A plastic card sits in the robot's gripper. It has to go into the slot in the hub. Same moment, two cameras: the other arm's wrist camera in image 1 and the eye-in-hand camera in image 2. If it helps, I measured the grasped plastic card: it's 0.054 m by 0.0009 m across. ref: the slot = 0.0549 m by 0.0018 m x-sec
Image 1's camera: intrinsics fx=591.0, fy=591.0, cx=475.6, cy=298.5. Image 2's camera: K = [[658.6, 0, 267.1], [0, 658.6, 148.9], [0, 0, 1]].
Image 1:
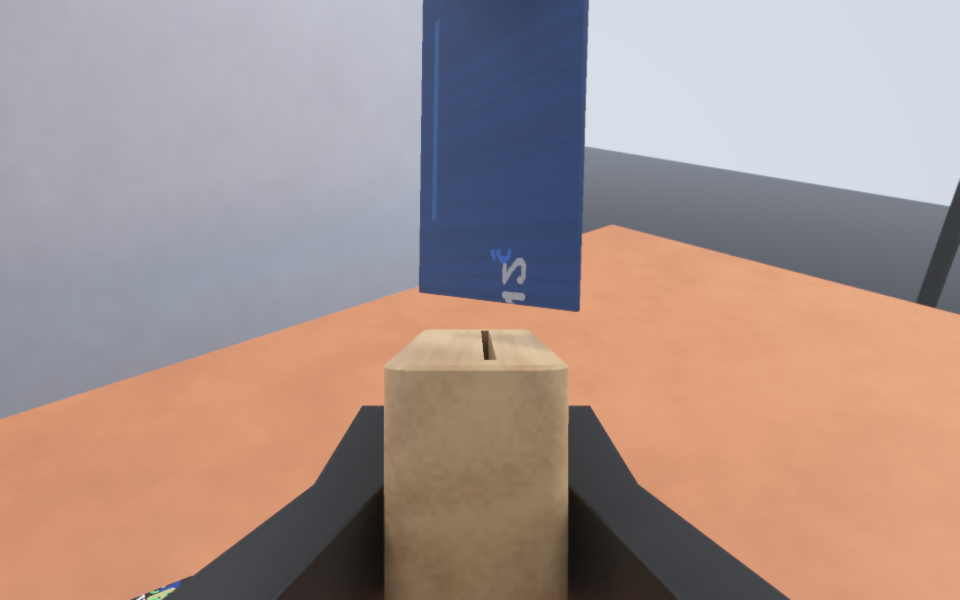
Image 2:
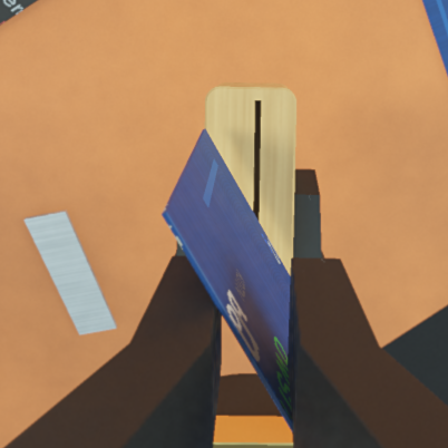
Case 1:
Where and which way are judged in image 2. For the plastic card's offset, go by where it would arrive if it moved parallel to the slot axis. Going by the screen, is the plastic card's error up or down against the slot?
The error is down on the screen.
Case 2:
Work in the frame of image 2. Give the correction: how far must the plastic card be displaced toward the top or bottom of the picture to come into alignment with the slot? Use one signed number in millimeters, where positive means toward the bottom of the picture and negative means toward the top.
-3 mm
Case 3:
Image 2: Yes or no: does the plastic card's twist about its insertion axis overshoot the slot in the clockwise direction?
No
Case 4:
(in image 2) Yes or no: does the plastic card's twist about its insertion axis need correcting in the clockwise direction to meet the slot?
Yes
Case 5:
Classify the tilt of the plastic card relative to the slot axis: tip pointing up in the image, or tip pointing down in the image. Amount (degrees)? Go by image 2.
up, 2 degrees
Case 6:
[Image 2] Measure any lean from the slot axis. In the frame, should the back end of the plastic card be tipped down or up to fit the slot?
up
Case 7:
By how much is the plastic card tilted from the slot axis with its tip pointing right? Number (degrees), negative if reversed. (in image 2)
-1
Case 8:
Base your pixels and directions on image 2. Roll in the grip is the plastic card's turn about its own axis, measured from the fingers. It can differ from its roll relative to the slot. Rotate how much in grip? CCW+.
-30°
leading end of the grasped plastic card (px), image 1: [482, 300]
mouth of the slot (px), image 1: [486, 341]
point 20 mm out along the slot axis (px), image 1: [486, 235]
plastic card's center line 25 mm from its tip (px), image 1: [484, 162]
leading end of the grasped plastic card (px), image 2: [252, 213]
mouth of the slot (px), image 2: [256, 196]
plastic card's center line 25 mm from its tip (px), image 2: [253, 241]
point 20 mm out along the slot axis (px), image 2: [256, 212]
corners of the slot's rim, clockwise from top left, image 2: [254, 102], [261, 102], [258, 286], [251, 286]
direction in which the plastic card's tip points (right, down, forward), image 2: [-0.03, -0.17, 0.99]
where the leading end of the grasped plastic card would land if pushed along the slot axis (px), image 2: [253, 207]
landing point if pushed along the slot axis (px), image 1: [482, 343]
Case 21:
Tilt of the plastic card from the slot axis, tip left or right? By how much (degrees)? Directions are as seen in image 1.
left, 1 degree
